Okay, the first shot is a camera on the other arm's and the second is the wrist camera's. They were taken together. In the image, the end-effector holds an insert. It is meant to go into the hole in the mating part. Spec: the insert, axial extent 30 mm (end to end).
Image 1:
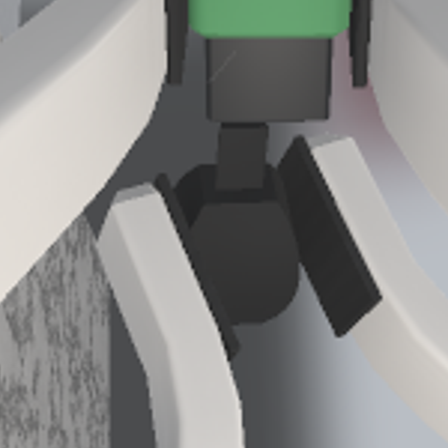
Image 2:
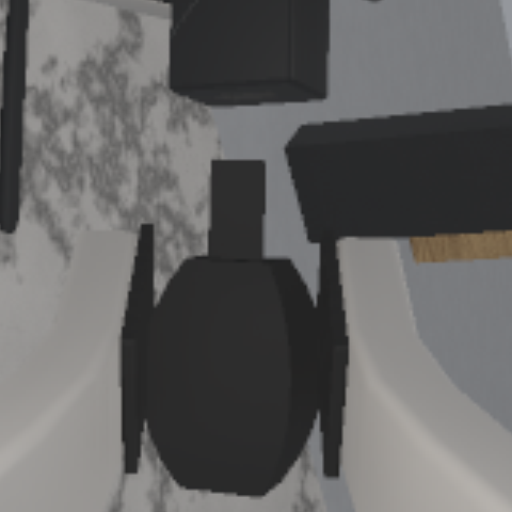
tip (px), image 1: x=243, y=122
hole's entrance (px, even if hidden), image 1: x=267, y=100
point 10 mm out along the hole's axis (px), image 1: x=266, y=181
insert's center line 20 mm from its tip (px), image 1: x=231, y=251
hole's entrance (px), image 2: x=248, y=96
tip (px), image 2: x=241, y=160
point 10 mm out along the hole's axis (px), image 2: x=245, y=210
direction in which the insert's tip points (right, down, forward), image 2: [0.03, -1.00, 0.02]
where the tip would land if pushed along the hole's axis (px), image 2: x=242, y=105
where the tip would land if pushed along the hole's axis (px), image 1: x=243, y=81

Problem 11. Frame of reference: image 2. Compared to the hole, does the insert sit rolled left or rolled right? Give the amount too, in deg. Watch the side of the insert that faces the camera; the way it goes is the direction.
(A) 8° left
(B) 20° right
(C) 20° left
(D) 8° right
D

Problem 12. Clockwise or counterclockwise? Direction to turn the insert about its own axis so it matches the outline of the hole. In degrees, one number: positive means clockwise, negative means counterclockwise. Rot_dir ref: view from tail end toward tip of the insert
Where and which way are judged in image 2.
-8

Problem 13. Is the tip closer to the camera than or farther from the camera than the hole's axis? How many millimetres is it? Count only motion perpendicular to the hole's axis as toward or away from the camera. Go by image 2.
4.3 mm farther

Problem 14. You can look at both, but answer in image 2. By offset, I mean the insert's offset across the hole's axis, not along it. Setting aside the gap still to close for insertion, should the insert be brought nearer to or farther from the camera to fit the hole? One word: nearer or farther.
nearer

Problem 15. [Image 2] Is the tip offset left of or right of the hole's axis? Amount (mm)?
0.5 mm left

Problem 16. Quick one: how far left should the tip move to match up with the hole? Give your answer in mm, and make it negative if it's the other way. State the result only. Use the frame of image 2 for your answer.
-0.5

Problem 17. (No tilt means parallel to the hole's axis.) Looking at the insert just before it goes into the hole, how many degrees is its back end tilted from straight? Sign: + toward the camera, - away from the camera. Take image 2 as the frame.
-9°

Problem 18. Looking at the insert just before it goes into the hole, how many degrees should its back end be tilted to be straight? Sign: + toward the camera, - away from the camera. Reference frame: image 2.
+9°

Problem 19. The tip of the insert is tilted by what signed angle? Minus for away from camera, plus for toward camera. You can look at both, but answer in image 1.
+8°
